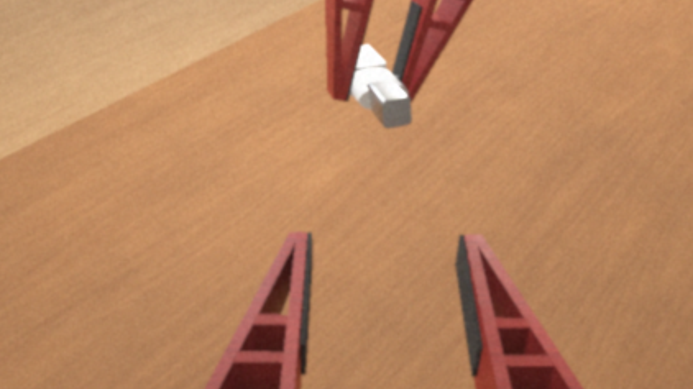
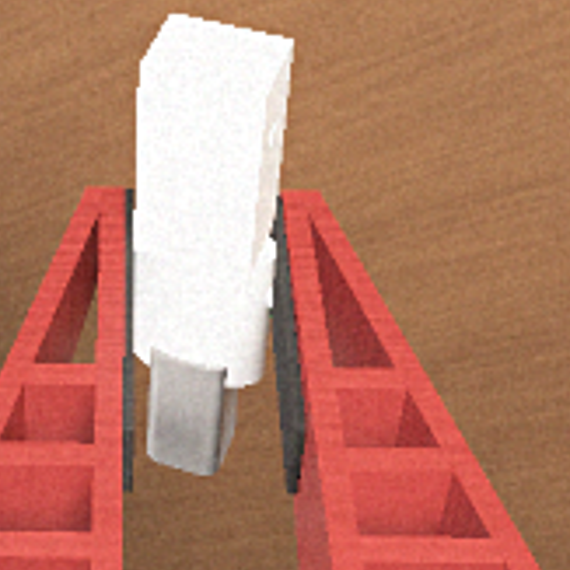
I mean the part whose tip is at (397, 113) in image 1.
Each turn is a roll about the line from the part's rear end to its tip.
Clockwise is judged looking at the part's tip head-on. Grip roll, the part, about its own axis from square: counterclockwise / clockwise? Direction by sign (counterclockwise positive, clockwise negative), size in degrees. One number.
19.9
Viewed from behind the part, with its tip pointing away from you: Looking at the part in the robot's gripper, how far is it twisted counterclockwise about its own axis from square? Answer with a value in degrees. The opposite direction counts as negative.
-19.9
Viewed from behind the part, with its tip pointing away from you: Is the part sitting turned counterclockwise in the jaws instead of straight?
no
